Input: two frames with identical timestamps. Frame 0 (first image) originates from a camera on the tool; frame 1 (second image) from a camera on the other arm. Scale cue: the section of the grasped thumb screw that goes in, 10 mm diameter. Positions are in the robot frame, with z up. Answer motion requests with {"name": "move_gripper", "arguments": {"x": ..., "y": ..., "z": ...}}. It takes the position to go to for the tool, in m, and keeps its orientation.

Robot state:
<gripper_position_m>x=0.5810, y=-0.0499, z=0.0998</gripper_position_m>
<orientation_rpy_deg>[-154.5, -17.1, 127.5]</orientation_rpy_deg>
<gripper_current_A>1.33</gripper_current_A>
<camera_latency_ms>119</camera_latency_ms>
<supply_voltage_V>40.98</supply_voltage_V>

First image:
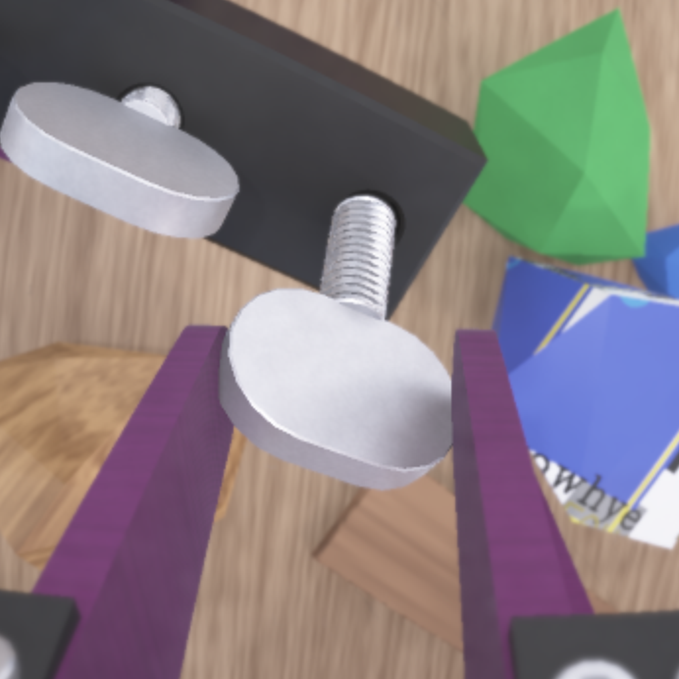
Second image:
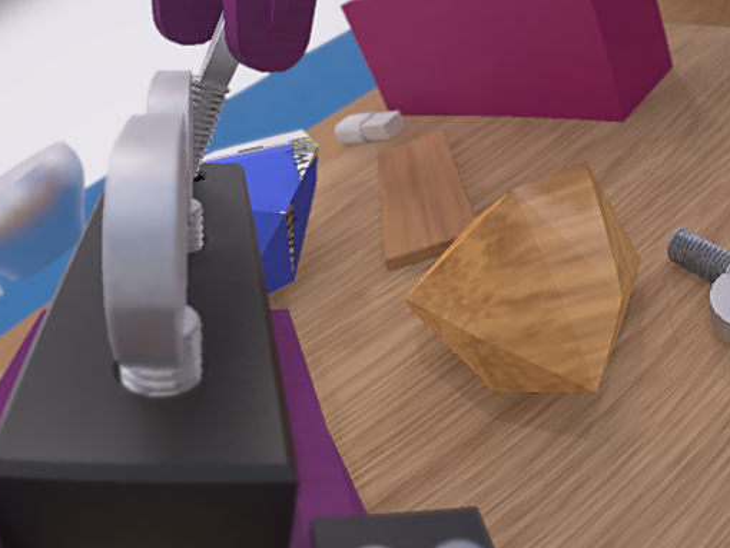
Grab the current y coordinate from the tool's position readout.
-0.0499 m
